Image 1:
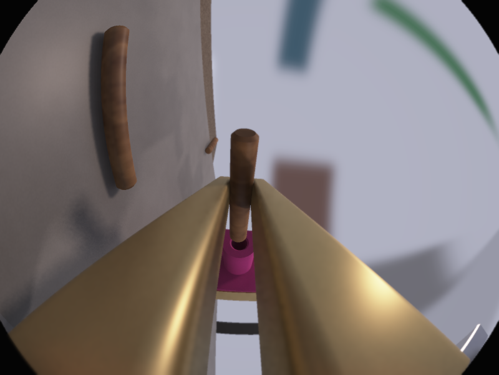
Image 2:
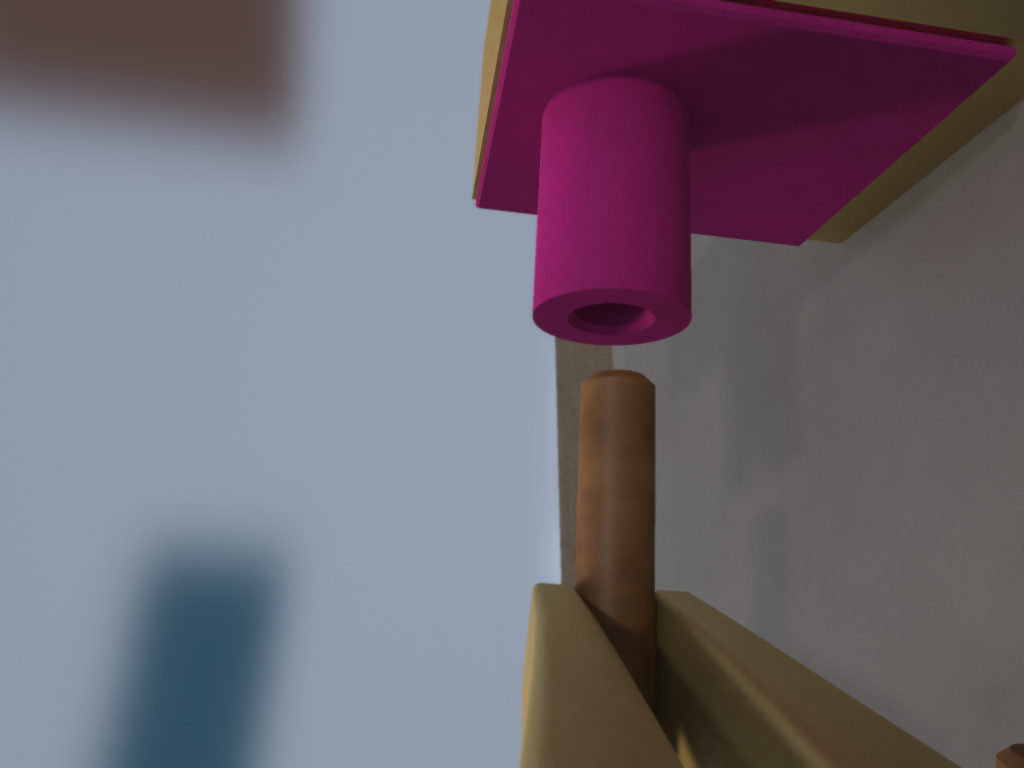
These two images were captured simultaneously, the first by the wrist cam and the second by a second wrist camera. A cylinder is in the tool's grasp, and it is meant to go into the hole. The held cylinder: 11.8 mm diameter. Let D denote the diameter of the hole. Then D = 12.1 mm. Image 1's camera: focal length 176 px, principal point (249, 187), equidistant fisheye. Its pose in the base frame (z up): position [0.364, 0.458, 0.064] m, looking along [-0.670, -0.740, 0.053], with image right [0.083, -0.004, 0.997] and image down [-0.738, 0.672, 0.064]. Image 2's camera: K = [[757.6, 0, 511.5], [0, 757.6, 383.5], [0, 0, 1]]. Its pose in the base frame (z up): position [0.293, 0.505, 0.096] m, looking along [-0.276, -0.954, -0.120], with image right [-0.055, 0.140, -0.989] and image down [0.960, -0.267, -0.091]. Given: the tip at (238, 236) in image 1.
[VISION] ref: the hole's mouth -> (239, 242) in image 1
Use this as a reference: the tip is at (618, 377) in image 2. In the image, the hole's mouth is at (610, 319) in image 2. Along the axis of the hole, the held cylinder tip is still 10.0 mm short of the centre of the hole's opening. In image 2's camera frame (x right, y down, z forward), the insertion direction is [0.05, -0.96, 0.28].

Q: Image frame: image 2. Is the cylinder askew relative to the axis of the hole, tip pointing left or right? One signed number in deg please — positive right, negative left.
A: 0

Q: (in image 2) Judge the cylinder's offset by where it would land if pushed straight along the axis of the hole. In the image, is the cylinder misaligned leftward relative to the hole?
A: No

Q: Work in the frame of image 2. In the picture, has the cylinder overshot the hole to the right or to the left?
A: It has overshot to the right.

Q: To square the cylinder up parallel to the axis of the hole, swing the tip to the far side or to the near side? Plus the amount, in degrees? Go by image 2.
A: 0 degrees
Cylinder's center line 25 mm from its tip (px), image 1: (239, 214)
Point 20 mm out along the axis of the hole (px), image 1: (240, 227)
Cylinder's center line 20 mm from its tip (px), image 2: (616, 501)
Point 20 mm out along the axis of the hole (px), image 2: (608, 438)
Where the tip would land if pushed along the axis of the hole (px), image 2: (619, 319)
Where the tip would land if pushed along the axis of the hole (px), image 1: (237, 243)

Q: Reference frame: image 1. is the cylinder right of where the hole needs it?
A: no

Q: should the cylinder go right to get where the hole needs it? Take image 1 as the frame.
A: yes
